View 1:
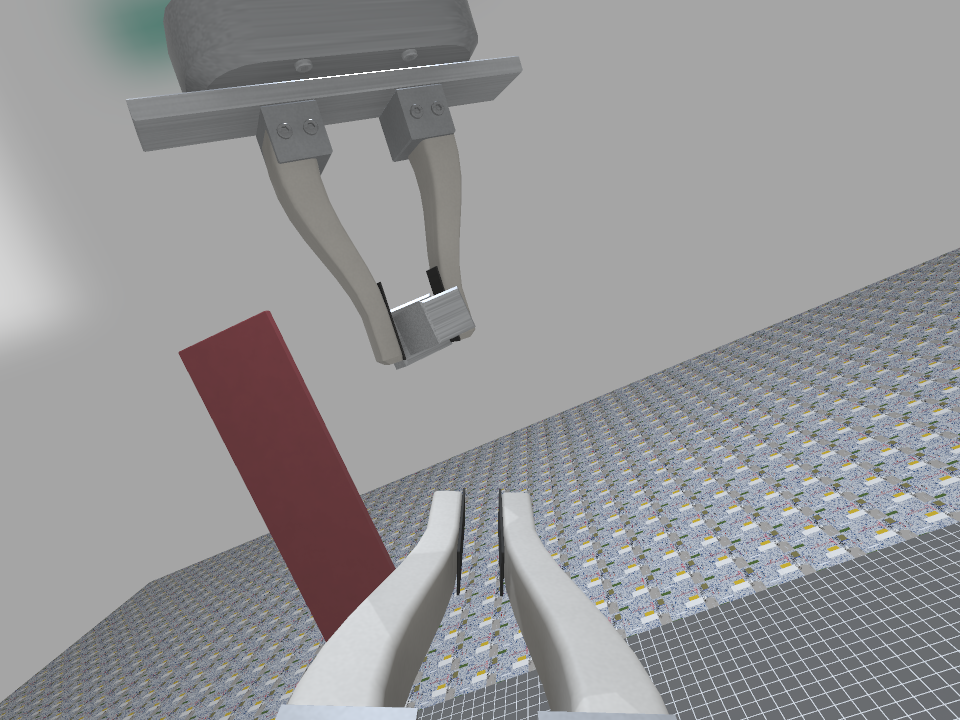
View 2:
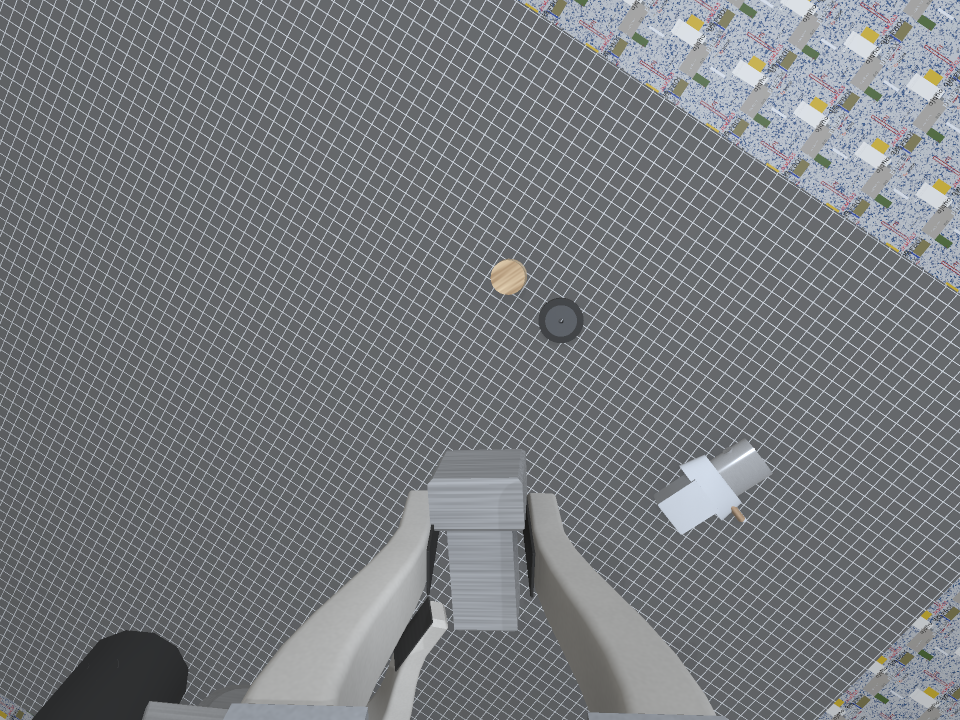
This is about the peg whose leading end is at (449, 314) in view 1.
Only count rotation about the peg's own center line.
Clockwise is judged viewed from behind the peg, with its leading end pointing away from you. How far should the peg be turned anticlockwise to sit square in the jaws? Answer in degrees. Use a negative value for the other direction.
6

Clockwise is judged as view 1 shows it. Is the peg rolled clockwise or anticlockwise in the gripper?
Anticlockwise

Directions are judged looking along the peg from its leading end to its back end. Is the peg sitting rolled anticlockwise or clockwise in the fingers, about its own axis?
Anticlockwise
